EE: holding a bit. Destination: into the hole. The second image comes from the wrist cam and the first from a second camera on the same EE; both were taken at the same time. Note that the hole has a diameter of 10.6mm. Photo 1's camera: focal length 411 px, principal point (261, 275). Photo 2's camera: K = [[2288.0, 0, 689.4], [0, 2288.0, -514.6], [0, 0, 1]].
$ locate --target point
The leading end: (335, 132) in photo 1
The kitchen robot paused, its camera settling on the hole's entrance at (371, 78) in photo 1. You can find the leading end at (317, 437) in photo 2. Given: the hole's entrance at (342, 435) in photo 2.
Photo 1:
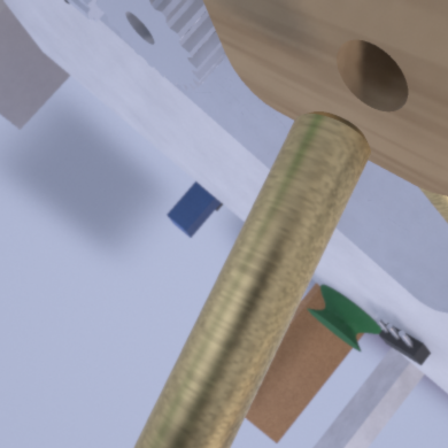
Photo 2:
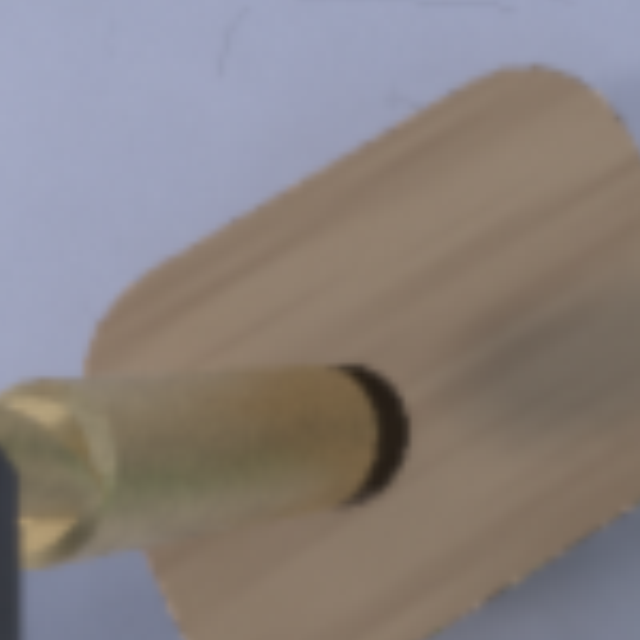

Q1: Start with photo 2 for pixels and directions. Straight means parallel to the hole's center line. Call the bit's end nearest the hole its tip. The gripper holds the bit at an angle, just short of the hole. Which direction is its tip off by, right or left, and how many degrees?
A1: Right, 13.9 degrees

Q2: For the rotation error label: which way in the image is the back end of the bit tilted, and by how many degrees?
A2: Left, 13.9°

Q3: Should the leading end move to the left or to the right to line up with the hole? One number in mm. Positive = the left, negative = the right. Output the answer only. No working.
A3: -1
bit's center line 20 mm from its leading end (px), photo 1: (264, 277)
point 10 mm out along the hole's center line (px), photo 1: (320, 137)
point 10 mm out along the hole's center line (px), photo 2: (325, 441)
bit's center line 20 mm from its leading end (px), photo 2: (207, 451)
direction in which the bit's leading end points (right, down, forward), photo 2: [0.22, 0.33, 0.92]
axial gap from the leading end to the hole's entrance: 8 mm
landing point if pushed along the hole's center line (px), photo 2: (330, 432)
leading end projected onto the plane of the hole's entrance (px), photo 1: (375, 84)

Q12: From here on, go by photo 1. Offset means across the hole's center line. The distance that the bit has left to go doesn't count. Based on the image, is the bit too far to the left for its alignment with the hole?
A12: No

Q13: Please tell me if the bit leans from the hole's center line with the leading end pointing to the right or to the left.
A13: left

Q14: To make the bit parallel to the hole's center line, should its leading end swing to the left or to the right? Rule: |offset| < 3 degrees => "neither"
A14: right
